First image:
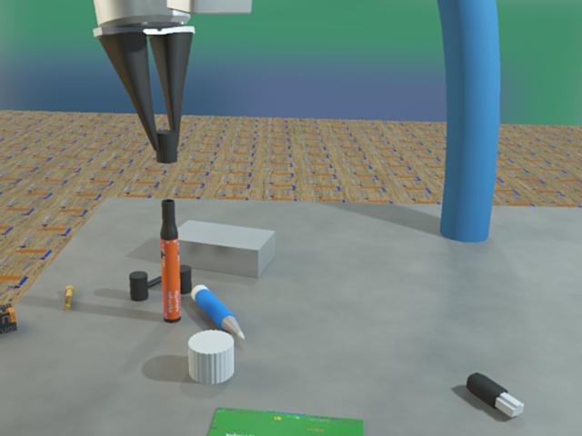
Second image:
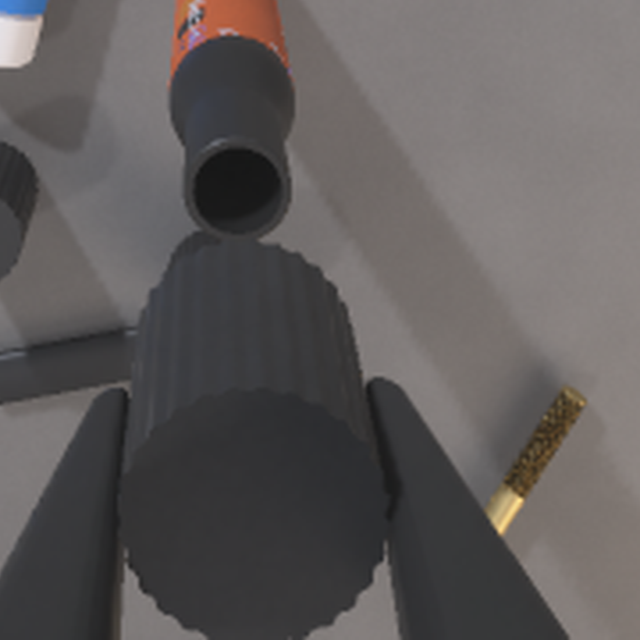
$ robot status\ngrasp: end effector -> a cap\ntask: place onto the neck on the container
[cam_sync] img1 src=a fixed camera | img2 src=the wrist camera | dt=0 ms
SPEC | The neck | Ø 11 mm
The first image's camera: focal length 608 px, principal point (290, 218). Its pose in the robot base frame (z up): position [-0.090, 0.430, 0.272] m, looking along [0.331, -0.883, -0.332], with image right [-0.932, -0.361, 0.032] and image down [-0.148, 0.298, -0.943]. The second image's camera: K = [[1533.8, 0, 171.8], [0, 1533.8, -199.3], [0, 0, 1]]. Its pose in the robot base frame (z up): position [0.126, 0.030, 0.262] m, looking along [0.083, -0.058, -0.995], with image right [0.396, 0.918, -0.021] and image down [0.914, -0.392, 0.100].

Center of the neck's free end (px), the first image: (168, 200)
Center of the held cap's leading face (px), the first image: (166, 160)
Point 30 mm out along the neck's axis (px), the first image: (166, 166)
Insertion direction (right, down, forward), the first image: [-0.03, 0.94, 0.33]
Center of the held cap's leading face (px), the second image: (244, 344)
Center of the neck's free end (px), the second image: (237, 191)
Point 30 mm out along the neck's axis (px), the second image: (245, 321)
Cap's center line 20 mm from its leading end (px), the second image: (251, 480)
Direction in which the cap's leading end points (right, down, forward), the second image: [0.02, -0.09, 1.00]
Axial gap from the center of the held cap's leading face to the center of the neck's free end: 35 mm
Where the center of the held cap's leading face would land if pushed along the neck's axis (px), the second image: (235, 189)
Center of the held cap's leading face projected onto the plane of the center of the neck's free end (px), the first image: (168, 200)

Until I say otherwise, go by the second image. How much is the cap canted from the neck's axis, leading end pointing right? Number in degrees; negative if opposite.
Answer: 0
